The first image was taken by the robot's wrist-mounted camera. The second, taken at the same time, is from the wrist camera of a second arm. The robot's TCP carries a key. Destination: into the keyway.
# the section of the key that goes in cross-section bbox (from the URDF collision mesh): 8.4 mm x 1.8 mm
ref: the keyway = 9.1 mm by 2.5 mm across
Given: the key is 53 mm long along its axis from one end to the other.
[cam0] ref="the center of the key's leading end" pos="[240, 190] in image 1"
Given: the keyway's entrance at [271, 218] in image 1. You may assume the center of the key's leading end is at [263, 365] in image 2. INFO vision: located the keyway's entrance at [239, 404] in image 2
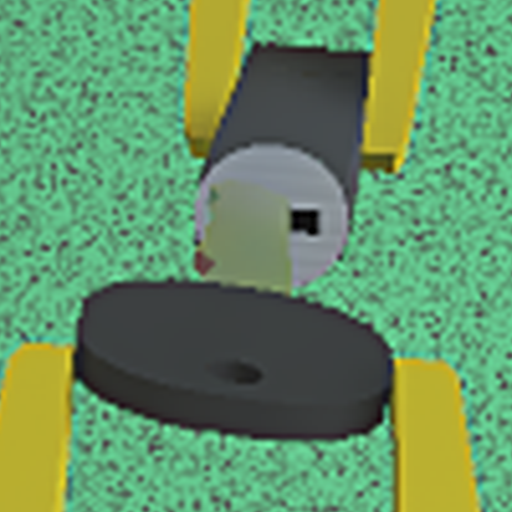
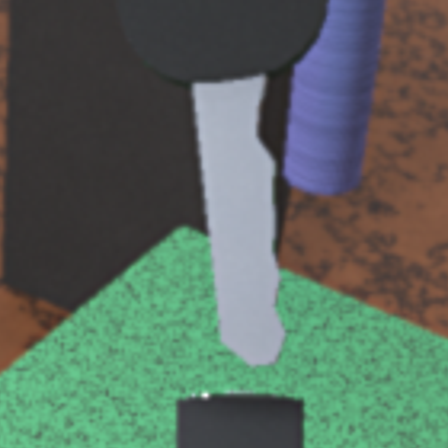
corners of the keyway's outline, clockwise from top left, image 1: [222, 202], [320, 210], [319, 235], [221, 227]
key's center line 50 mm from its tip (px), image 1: [231, 399]
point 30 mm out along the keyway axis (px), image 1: [228, 362]
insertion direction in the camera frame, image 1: [0.14, -0.44, 0.89]
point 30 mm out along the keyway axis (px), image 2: [239, 139]
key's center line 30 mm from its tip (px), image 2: [233, 86]
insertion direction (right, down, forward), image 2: [0.00, 1.00, -0.06]
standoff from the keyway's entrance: 4 mm
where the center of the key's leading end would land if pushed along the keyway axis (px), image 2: [263, 398]
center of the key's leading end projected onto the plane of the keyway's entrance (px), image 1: [245, 176]
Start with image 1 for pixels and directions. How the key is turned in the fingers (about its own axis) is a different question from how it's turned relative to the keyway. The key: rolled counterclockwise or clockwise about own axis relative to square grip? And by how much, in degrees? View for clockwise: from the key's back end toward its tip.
clockwise, 7°
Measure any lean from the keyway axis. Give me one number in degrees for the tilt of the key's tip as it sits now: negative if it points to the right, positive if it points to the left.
+5°
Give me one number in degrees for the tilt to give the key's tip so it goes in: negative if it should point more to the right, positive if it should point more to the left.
-5°
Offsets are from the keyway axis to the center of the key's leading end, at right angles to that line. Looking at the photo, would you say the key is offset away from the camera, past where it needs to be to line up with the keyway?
No
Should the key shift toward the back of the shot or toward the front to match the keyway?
Toward the back
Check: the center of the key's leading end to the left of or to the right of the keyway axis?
left
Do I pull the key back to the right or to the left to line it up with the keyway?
right
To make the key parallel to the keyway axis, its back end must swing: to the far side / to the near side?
far side
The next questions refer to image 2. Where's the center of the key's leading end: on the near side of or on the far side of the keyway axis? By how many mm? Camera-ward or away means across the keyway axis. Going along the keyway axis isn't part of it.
near side, 4 mm
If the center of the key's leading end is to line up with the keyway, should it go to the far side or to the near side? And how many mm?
far side, 4 mm
